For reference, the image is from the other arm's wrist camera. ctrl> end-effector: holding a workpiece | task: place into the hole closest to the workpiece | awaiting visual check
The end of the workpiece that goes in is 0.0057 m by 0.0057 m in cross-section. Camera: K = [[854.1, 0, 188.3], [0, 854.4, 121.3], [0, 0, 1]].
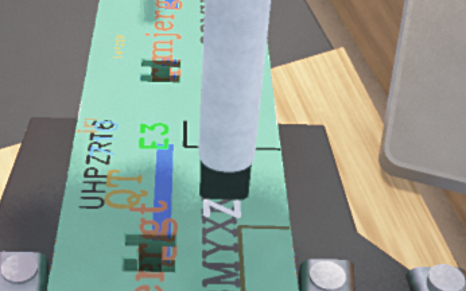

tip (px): (223, 186)
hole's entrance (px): (150, 251)
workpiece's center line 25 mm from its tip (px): (236, 4)
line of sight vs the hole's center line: 44.0°
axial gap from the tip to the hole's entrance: 6.5 mm
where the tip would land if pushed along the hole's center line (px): (220, 225)
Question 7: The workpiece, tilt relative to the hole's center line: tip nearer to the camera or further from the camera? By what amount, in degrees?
further, 1.8°
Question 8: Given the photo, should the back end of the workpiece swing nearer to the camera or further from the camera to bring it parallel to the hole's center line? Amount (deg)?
further, 1.8°
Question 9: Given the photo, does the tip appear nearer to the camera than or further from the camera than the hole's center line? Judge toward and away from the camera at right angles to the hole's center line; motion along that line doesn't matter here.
further
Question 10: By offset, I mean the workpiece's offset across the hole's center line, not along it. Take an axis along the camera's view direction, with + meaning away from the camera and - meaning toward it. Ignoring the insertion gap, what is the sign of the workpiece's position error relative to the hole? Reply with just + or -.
+
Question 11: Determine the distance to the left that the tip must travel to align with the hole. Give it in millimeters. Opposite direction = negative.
+8.4
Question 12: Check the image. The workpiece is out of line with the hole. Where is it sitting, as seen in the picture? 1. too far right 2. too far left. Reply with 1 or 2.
1
